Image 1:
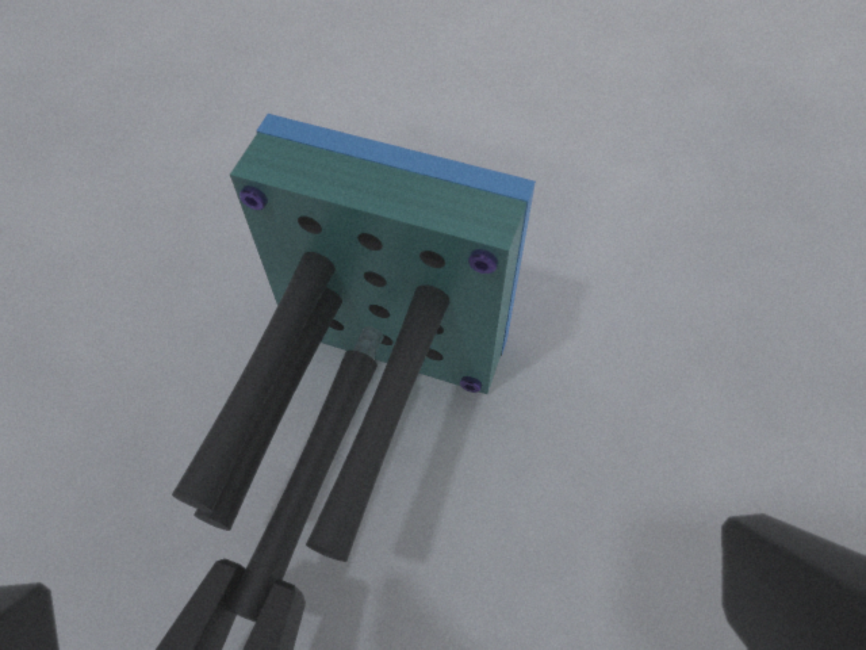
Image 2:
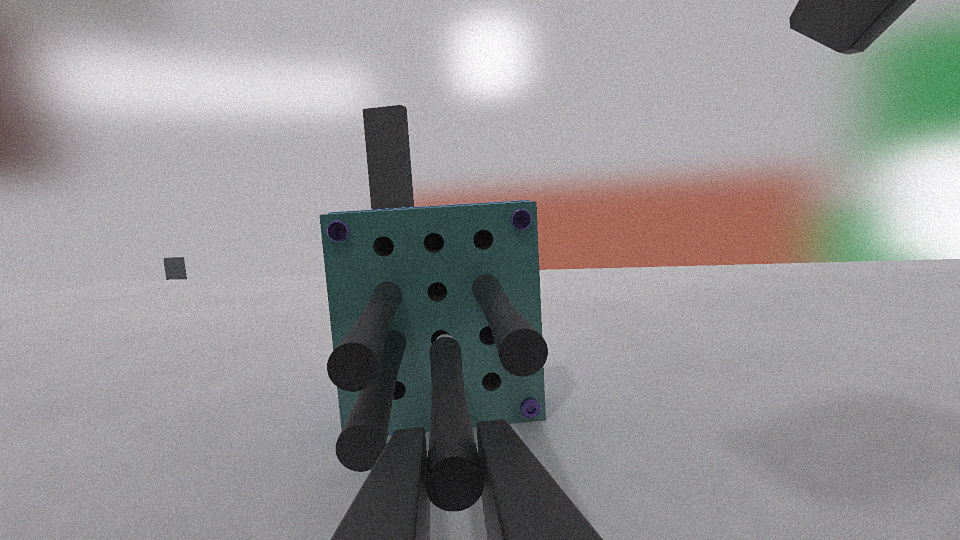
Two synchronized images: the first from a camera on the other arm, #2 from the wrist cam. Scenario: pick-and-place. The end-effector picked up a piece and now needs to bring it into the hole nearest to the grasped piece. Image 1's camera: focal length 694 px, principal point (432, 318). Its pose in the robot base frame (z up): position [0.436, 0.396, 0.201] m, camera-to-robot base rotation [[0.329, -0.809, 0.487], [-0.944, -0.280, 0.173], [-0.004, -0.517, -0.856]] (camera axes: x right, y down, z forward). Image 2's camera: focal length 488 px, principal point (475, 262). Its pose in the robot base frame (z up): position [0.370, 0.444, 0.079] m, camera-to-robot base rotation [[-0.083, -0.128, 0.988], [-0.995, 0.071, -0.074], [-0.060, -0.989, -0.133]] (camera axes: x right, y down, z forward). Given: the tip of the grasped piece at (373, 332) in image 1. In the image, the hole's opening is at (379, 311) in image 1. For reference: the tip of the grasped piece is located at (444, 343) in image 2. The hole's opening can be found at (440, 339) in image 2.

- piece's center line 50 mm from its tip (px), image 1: (297, 500)
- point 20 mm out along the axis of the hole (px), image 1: (352, 370)
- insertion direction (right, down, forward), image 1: [0.33, -0.81, 0.49]
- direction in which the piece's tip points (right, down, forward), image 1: [0.33, -0.81, 0.49]
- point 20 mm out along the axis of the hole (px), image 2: (441, 359)
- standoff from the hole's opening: 7.4 mm
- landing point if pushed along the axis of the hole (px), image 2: (444, 336)
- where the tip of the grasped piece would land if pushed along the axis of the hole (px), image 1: (383, 311)
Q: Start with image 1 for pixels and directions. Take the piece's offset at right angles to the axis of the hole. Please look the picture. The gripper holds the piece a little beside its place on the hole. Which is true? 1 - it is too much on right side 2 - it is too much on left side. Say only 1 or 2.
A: 1
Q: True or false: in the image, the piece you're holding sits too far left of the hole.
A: False
